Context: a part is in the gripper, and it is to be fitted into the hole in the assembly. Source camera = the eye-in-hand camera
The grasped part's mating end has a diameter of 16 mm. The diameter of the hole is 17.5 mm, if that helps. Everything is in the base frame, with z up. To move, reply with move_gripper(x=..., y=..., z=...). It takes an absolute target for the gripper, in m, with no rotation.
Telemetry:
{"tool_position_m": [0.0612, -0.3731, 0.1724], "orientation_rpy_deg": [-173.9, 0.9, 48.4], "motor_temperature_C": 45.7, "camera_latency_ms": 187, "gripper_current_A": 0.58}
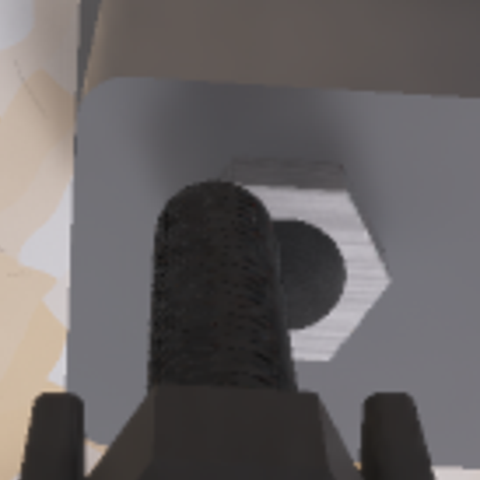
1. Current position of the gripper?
[0.0612, -0.3731, 0.1724]

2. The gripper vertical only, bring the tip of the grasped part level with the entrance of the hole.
move_gripper(x=0.0612, y=-0.3731, z=0.1611)

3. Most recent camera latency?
187 ms
